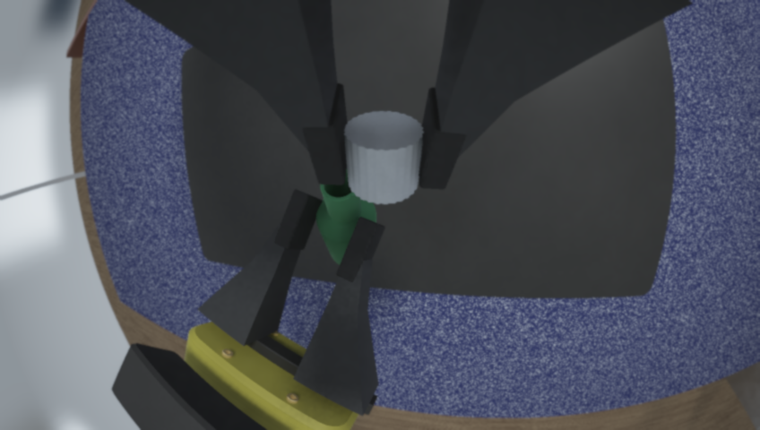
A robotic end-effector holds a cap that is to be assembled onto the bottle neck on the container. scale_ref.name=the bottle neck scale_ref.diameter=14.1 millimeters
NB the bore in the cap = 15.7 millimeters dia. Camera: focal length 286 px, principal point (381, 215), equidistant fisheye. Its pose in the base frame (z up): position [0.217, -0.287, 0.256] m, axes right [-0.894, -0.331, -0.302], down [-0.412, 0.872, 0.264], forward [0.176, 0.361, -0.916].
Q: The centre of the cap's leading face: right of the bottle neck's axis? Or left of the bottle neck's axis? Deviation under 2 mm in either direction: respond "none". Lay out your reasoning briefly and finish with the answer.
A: Leading end at (383, 179), bottle neck at (339, 183)
Gap along the axis ≈ 13.3 mm
Pushed straight on, it lands at (382, 200)
Its miss has a component of 41.3 px right
Scale that way ≈ 2.85 px/mm
Offset = 41.3 / 2.85 = 14.5 mm
So: right

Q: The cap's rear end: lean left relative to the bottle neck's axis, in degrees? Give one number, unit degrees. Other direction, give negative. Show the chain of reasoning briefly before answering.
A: Leading end at (383, 179)
10 mm back along its center line: (383, 152)
If it were straight, that would be at (384, 160)
The difference has a component of 0.6 px right
At about 3.57 px/mm, that's 0.6 / 3.57 = 0.2 mm
Its rear end leans asin(0.2 / 10) = 1° that way, so its leading end points left
So: -1

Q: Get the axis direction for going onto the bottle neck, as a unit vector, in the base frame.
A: [0.00, 0.71, -0.71]

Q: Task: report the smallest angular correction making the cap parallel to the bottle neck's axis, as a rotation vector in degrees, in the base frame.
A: [-15, -6, -6]

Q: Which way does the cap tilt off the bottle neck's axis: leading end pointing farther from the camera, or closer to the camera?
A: closer

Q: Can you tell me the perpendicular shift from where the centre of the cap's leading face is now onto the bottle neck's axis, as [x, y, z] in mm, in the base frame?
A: [16.8, 0.5, 0.5]

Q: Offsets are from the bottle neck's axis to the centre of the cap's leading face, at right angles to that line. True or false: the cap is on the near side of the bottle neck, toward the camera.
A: True
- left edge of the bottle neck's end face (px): (320, 185)
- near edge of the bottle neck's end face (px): (340, 200)
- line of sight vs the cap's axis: 50°
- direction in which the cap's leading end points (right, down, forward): [0.00, 0.68, 0.73]
